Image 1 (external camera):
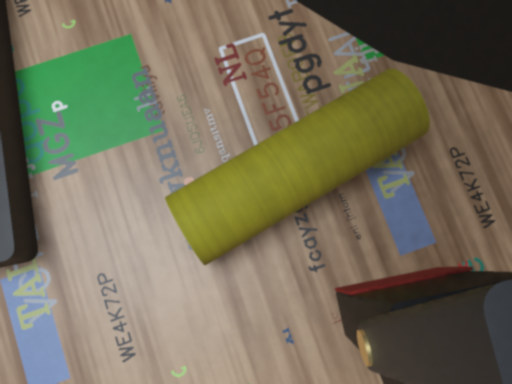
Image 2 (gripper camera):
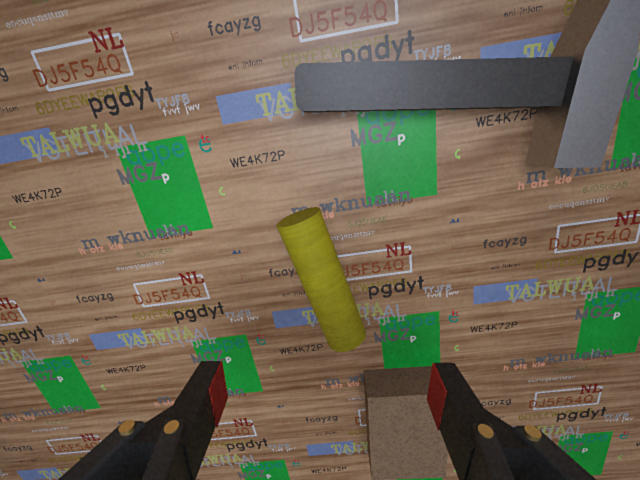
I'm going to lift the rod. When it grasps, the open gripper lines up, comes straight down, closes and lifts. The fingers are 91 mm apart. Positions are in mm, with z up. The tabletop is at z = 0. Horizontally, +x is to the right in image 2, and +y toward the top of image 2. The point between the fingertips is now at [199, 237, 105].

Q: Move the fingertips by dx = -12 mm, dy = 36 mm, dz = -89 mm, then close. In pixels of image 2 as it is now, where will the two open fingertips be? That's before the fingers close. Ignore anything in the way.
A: [243, 235] and [376, 235]

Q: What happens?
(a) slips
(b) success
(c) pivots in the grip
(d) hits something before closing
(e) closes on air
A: b

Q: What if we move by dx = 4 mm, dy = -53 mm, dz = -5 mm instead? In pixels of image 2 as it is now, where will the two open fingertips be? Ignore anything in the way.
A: [247, 448] and [419, 451]

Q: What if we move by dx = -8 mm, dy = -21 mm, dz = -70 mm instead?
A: [249, 321] and [380, 322]
